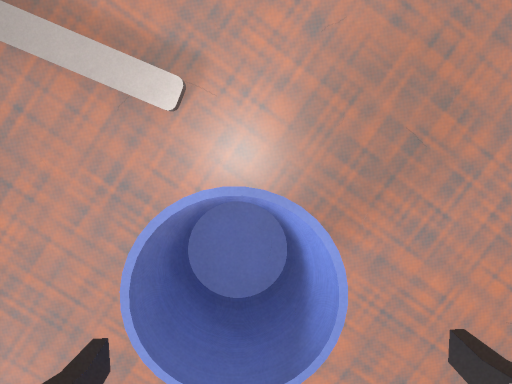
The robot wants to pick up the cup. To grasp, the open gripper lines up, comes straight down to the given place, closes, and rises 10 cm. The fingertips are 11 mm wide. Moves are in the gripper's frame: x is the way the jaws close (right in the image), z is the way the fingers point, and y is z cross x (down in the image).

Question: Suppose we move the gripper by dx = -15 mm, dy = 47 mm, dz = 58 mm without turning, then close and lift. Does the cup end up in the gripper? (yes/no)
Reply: no

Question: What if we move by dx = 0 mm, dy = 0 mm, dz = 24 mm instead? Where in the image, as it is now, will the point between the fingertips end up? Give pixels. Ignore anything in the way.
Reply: (275, 316)

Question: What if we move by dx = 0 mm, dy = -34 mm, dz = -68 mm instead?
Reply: (325, 374)

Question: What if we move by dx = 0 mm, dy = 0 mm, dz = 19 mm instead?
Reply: (276, 322)

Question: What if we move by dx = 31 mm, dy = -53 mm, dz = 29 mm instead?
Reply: (360, 169)
